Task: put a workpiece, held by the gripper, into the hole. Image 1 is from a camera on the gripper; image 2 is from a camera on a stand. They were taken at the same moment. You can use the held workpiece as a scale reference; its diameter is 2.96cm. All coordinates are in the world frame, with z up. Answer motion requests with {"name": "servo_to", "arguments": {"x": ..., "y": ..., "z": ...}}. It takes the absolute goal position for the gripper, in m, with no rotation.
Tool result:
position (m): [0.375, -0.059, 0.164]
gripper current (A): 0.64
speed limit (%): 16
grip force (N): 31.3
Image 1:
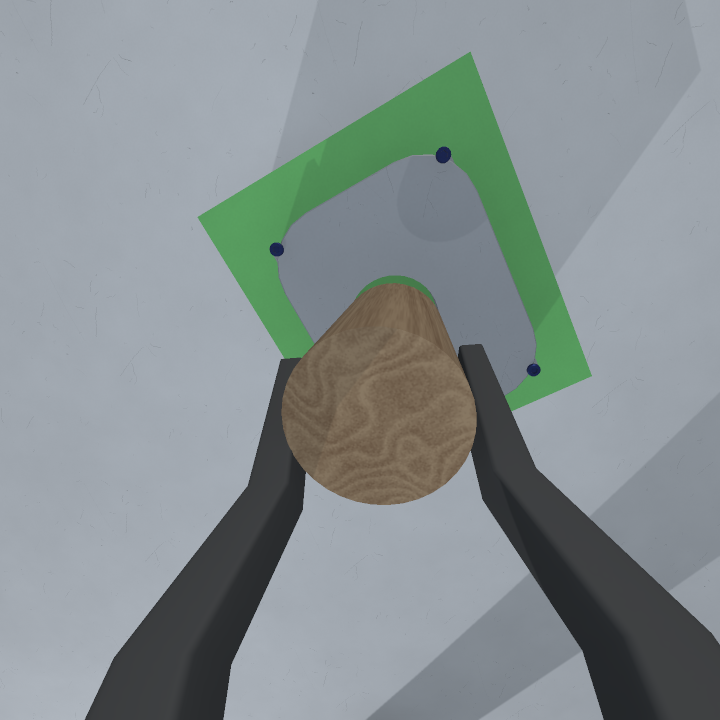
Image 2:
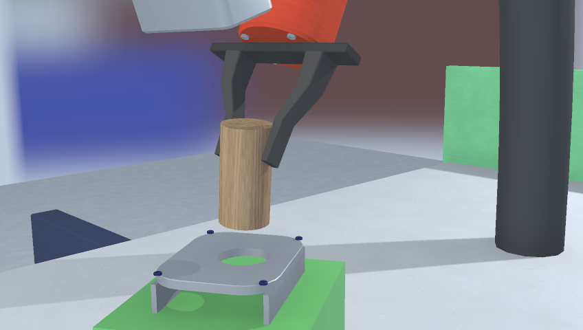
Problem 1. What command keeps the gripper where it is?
{"name": "servo_to", "arguments": {"x": 0.375, "y": -0.059, "z": 0.164}}
